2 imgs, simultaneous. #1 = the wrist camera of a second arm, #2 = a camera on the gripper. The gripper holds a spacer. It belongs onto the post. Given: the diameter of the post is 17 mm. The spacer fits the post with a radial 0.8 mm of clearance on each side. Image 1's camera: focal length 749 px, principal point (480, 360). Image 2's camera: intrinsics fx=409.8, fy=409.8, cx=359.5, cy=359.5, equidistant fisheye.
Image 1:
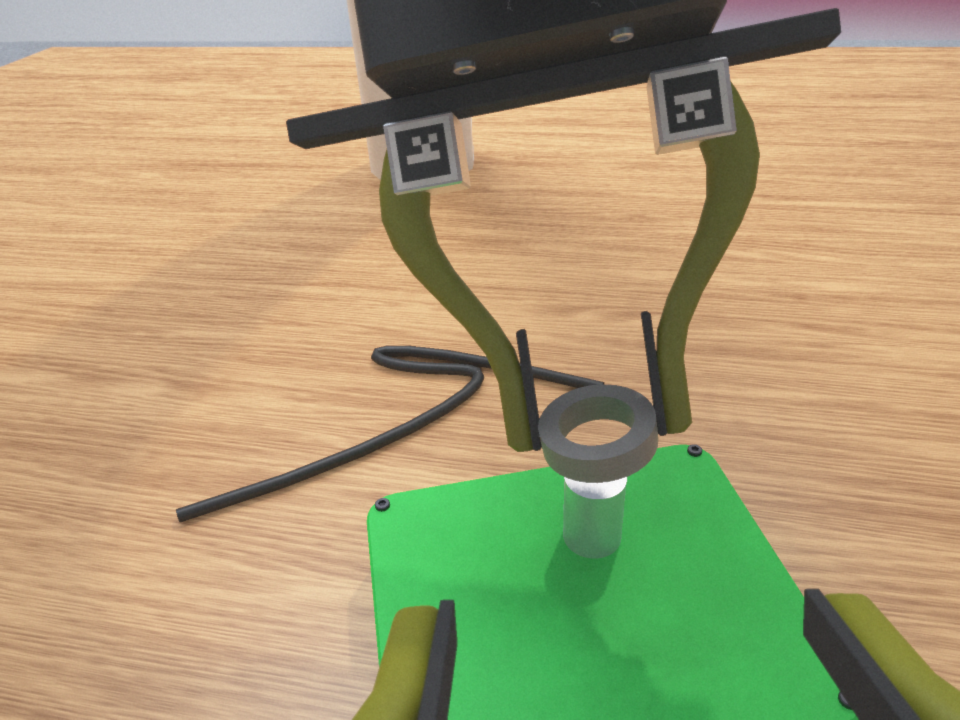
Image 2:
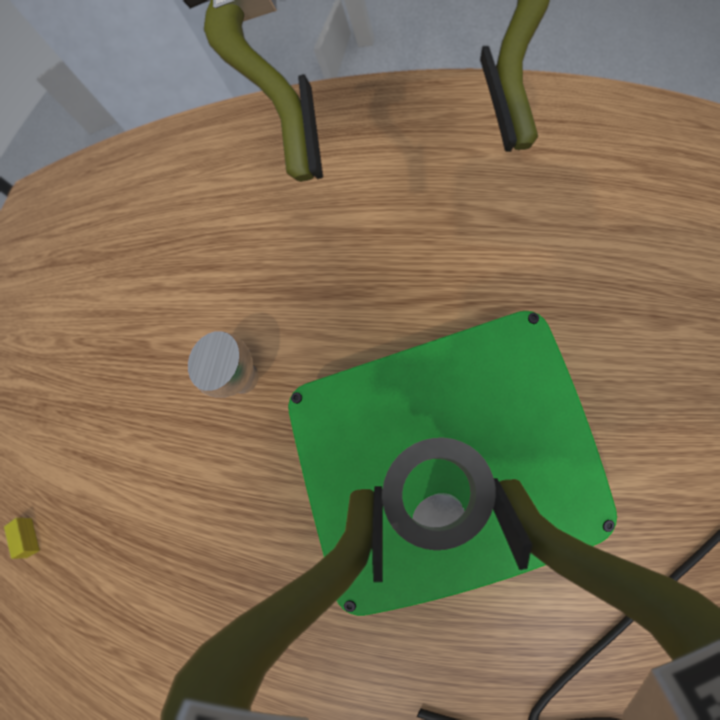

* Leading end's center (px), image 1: (599, 443)
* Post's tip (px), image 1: (595, 476)
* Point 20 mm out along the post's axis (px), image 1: (598, 421)
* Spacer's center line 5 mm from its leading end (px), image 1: (597, 428)
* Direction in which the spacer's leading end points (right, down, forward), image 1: [0.21, 0.81, 0.55]
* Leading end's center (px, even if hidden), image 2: (436, 493)
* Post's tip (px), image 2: (439, 521)
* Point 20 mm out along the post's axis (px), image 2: (436, 527)
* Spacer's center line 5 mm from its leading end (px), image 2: (438, 493)
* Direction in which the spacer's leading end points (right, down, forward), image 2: [0.07, 0.28, 0.96]
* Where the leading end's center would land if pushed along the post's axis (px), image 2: (439, 491)
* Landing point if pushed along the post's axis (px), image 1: (596, 502)
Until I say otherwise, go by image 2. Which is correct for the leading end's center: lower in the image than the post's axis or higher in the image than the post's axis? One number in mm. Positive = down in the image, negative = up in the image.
-10
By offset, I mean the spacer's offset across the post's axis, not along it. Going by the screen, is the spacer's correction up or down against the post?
The correction is down on the screen.
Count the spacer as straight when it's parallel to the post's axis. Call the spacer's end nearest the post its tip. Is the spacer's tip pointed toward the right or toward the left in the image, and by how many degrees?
Toward the left, 9.1°
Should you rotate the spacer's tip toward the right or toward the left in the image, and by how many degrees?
Toward the right, 9.1°
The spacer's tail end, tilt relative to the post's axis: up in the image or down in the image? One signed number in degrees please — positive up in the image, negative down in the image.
-1.4
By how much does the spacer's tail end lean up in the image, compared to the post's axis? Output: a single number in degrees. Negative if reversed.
-1.4
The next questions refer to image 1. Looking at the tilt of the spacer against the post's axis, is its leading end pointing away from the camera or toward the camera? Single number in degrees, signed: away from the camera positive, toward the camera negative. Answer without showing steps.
-0.6
